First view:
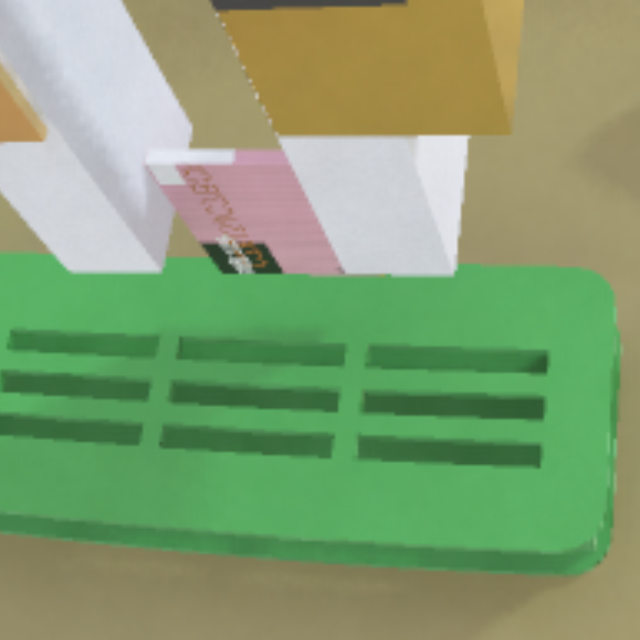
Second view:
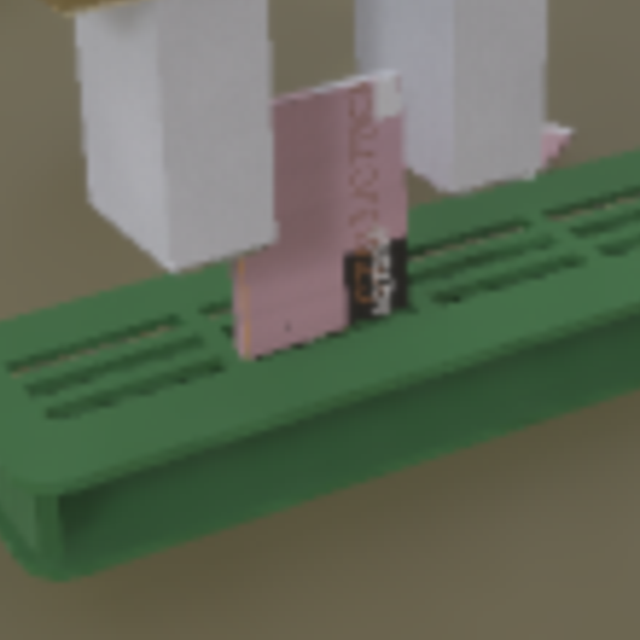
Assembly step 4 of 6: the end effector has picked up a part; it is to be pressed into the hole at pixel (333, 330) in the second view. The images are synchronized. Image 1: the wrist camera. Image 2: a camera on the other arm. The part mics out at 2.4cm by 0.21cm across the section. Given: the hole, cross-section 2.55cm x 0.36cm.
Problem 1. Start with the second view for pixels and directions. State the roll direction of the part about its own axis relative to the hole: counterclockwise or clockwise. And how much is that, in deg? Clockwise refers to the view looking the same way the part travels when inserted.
counterclockwise, 1°
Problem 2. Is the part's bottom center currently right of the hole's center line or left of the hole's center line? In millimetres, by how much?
left, 1.1 mm
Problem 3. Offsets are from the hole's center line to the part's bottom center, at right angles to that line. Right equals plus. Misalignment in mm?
-1.1 mm
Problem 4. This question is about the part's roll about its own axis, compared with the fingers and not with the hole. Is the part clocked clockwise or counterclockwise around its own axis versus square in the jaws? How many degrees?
0°
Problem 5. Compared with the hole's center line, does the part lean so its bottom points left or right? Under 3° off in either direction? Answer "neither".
neither
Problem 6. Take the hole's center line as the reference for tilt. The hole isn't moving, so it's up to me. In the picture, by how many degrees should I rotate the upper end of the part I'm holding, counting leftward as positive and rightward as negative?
-2°
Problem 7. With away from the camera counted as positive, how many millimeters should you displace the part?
12.1 mm
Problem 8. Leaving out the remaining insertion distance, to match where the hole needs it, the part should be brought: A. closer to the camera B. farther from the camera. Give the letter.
B
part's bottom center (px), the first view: (303, 268)
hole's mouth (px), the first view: (259, 351)
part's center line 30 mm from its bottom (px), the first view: (242, 164)
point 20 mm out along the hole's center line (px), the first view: (214, 290)
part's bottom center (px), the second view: (325, 330)
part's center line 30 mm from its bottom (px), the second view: (312, 107)
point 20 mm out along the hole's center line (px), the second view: (331, 194)
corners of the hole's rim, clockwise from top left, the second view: (242, 349), (407, 300), (421, 311), (255, 361)
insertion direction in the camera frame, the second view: [0.02, 0.82, 0.57]
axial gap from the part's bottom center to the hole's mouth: 6.8 mm
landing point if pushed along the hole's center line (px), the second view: (326, 376)
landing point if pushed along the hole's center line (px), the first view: (315, 289)
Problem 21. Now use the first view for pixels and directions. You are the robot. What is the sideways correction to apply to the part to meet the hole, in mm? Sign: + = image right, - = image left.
-7.2 mm
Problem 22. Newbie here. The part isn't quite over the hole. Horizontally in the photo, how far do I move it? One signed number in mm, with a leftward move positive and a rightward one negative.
+7.2 mm
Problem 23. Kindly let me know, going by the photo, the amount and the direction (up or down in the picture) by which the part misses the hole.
Up, 9.8 mm
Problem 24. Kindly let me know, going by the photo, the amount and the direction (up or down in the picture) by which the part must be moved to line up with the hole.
Down, 9.8 mm
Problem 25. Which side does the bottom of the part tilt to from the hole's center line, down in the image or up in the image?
up
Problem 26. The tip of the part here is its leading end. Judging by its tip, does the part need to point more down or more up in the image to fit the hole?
down
